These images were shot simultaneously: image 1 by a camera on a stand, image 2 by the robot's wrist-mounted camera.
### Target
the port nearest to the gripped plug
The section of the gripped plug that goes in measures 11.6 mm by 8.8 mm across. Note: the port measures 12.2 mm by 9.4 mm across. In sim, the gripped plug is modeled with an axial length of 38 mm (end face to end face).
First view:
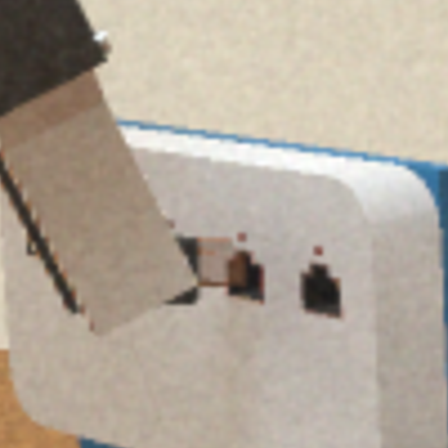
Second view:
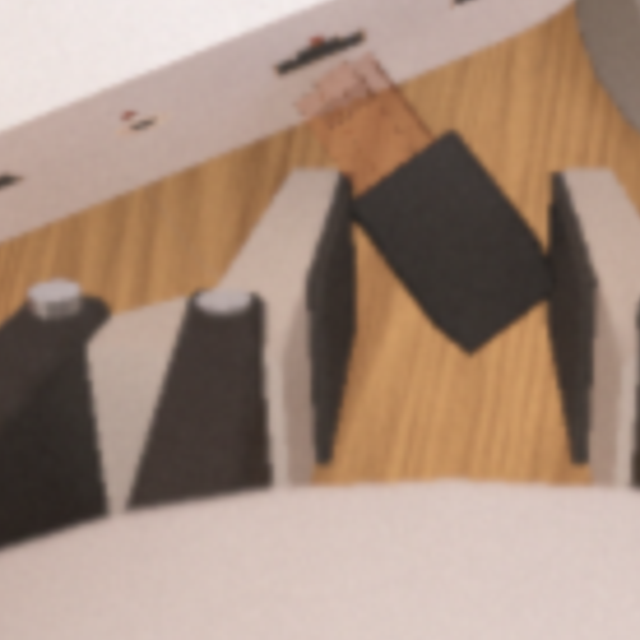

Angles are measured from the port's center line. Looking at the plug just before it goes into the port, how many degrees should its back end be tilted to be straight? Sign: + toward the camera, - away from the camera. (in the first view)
-14.5°
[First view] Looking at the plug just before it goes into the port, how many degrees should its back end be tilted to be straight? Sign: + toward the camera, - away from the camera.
-14.5°
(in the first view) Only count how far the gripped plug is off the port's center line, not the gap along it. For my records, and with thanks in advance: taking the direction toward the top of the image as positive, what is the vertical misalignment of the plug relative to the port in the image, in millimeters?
+3.5 mm
